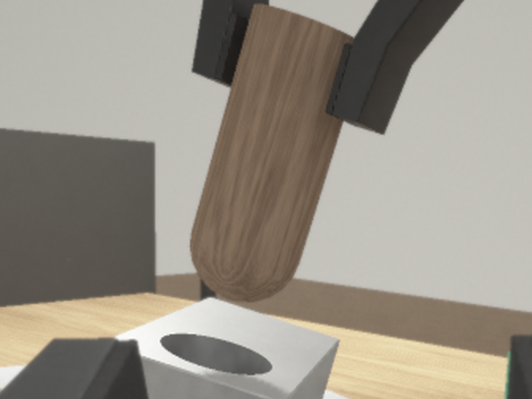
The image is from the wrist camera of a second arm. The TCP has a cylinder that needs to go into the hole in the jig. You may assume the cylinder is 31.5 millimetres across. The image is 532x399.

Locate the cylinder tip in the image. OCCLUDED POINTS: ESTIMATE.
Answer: [231, 298]
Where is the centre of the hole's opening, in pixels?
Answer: [217, 353]
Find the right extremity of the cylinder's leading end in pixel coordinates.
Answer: [241, 301]
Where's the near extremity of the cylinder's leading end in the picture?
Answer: [230, 300]
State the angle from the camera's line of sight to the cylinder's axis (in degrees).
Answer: 78°
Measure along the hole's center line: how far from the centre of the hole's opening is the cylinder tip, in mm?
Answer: 16.4 mm
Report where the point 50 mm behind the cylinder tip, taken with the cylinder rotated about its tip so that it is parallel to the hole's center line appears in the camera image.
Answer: [276, 126]
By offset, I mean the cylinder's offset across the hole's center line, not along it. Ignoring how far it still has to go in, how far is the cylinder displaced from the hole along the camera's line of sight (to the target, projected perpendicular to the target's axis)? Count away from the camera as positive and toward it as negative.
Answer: +2.8 mm
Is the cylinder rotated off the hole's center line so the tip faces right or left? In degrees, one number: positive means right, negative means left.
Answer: -2
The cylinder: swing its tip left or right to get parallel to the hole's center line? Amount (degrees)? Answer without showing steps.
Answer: right, 2°
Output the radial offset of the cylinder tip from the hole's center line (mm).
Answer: 2.8 mm
